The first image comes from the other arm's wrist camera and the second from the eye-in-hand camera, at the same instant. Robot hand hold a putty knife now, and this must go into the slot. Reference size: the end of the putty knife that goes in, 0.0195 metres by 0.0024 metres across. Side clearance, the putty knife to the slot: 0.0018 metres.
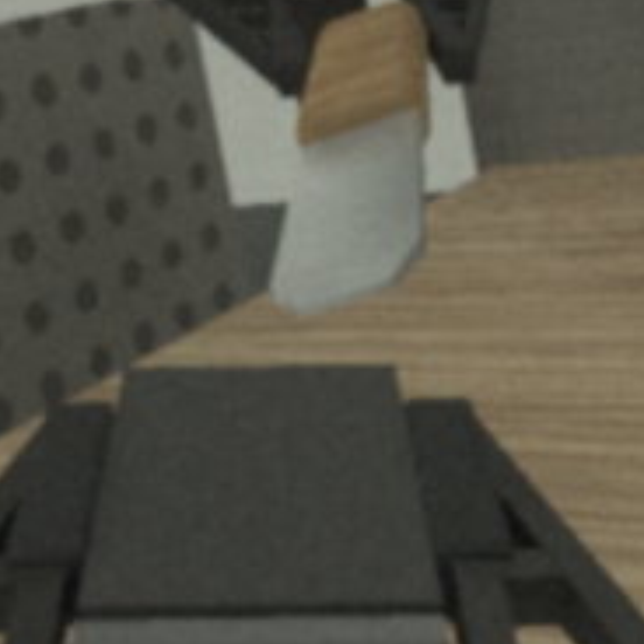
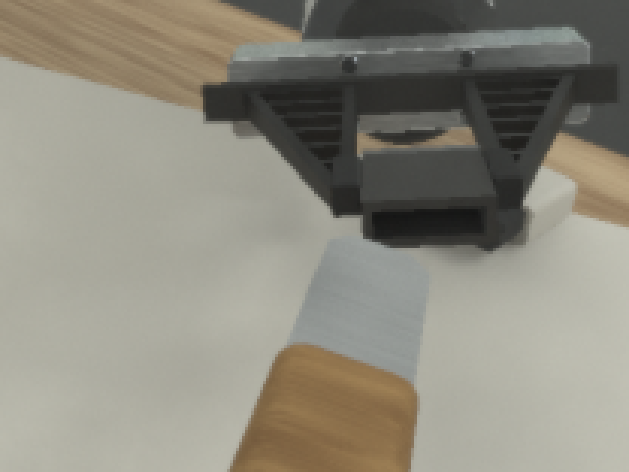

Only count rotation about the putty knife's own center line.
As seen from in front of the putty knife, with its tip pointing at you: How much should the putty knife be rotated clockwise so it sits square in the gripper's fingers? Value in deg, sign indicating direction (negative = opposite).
+18

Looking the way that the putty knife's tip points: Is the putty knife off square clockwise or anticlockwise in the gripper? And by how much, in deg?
clockwise, 18°

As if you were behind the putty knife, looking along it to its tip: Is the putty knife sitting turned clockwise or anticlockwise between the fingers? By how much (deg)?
clockwise, 18°
